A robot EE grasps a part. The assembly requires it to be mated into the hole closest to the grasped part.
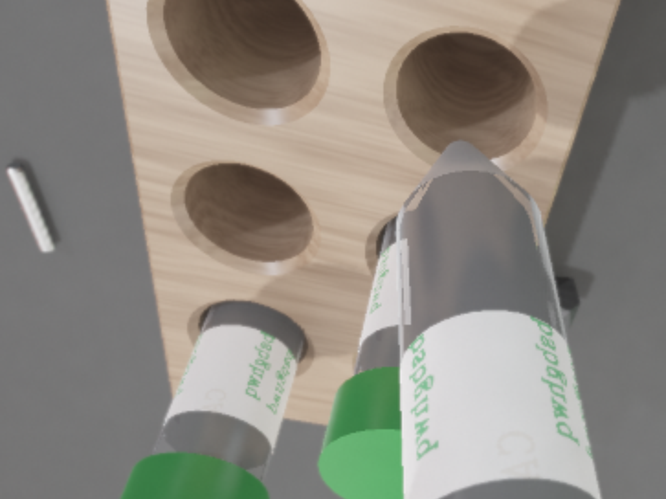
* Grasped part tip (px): (461, 155)
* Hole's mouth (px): (466, 107)
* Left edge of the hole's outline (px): (394, 91)
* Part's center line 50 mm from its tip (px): (487, 374)
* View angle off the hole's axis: 32 deg
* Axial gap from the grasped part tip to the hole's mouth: 13.3 mm
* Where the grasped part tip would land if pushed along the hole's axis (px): (467, 112)
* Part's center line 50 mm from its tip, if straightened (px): (427, 376)
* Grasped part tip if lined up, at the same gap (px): (459, 150)
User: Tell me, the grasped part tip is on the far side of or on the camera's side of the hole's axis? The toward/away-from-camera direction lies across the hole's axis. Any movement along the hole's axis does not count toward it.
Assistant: Far side
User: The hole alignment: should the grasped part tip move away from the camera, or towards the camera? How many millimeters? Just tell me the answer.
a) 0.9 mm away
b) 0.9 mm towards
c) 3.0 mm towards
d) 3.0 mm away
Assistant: b
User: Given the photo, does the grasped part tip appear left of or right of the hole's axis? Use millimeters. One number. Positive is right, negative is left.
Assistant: 0.4
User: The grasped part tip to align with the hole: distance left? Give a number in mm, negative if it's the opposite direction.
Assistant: 0.4
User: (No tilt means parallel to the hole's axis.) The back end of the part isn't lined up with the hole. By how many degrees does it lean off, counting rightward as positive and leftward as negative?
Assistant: +9°
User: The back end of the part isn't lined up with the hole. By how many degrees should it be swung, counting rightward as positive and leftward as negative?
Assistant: -9°
